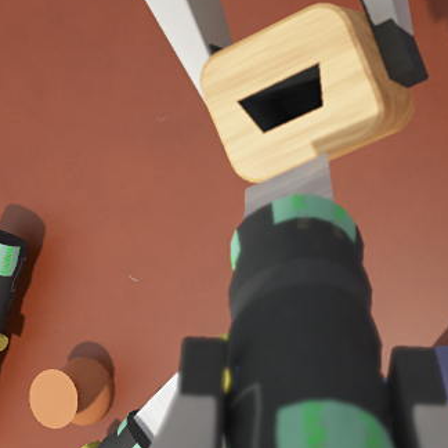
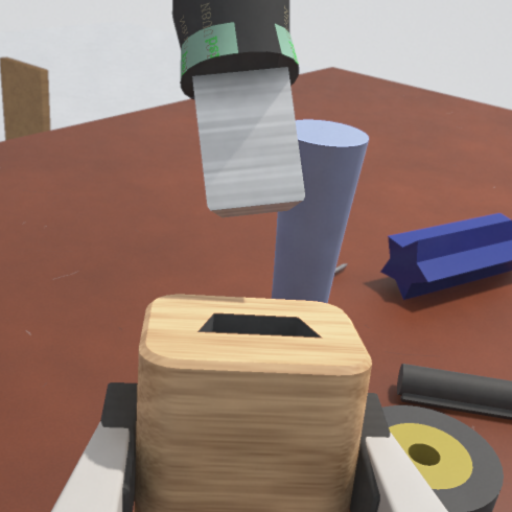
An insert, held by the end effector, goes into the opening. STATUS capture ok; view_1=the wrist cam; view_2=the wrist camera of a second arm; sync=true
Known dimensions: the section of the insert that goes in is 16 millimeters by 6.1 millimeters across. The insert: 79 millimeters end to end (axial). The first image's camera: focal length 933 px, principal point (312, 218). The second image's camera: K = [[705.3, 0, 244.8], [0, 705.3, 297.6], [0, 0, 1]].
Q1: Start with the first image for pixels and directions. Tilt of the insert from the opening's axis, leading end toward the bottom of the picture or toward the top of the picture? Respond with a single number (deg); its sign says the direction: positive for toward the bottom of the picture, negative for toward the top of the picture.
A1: -24.9

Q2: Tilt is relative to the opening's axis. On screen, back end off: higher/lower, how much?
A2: Lower, 24.9°

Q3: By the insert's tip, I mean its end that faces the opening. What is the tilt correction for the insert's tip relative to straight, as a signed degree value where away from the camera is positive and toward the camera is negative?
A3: -16.7°

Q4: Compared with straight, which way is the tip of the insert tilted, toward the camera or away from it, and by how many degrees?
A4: Away from the camera, 16.7°

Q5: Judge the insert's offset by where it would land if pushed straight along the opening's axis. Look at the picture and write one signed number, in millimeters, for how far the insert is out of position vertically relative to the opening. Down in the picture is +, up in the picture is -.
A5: +15 mm

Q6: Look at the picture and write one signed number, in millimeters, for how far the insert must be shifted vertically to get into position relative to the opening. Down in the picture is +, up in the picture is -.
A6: -15 mm

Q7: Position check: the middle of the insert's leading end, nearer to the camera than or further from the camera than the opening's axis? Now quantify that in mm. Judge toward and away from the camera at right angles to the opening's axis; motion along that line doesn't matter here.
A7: 4 mm nearer
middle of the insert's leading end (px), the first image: (293, 183)
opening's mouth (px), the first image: (285, 101)
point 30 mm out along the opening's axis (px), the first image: (222, 104)
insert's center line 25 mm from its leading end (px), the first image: (298, 258)
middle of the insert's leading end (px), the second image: (256, 209)
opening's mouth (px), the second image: (258, 324)
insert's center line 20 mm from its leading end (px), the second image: (241, 95)
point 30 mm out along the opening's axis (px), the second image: (276, 124)
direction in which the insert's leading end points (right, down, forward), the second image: [0.12, 0.98, -0.13]
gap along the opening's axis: 14 mm
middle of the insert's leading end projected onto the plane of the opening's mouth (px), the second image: (249, 290)
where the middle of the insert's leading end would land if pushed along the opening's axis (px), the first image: (317, 175)

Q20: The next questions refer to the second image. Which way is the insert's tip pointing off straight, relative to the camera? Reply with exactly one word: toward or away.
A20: toward

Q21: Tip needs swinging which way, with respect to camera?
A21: Away from the camera.
